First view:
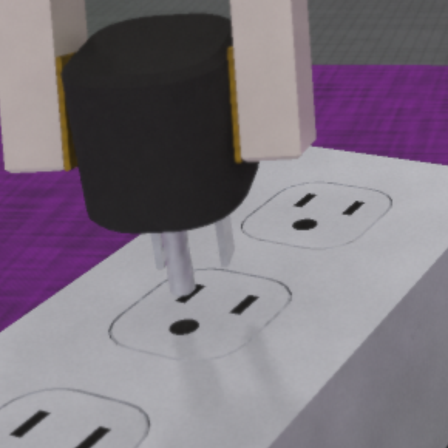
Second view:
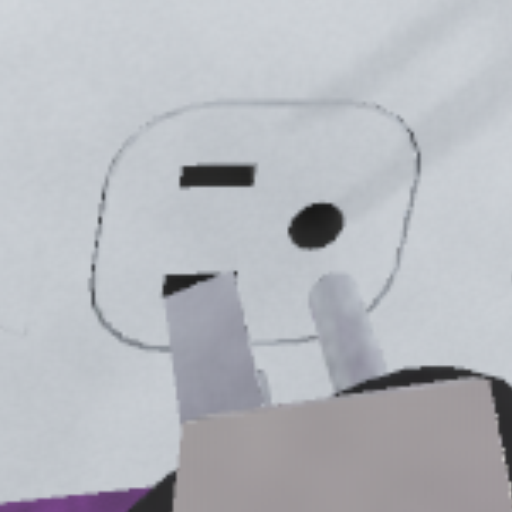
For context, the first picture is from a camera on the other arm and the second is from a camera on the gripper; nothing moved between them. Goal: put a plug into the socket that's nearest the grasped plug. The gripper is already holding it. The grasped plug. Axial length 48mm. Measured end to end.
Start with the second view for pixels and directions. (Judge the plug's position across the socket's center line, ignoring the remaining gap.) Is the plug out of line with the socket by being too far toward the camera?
No
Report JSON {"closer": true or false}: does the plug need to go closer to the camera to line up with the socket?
{"closer": true}
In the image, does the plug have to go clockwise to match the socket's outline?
Yes.
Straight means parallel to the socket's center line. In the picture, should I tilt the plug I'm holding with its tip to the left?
No
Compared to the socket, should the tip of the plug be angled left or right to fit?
Right.
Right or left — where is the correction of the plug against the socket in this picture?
Right
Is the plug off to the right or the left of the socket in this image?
The left
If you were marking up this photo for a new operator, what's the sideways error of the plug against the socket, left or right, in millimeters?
Left, 0.6 mm
